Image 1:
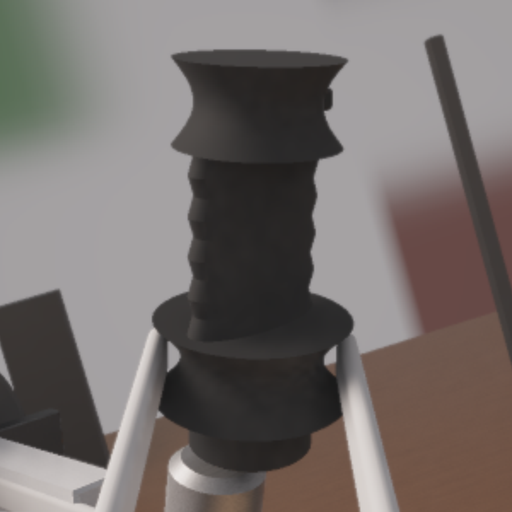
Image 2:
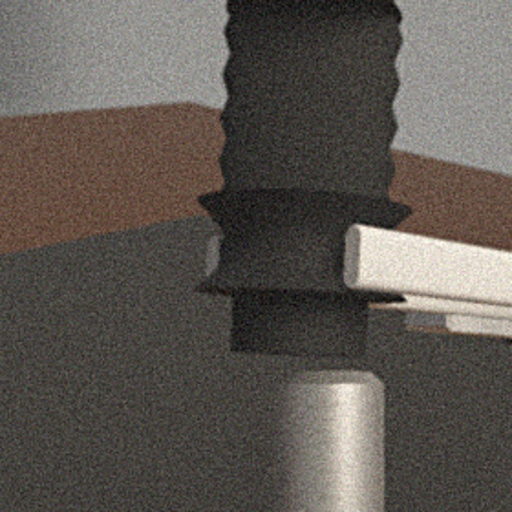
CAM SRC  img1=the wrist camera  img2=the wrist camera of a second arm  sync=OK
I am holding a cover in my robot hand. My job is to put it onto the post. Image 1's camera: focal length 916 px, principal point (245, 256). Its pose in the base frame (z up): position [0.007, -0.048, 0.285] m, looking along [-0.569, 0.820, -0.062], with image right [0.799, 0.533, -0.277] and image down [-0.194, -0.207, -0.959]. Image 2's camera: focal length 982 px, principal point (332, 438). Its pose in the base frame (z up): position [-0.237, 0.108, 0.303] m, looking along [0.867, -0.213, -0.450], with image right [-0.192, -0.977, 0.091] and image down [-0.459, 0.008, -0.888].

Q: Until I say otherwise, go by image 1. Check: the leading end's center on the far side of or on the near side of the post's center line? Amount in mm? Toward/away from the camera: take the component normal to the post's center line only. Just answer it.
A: far side, 2.1 mm
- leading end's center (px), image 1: (249, 440)
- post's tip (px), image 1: (218, 457)
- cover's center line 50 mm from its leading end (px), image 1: (256, 166)
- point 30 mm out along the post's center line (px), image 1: (233, 300)
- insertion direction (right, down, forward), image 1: [-0.10, 0.95, 0.30]
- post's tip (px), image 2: (329, 372)
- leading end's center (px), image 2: (298, 355)
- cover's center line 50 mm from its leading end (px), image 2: (313, 37)
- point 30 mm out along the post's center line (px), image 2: (328, 183)
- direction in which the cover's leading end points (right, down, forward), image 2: [-0.05, 1.00, 0.08]
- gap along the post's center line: 2.9 mm
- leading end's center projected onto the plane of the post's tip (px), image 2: (298, 373)
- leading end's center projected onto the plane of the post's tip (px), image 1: (248, 455)
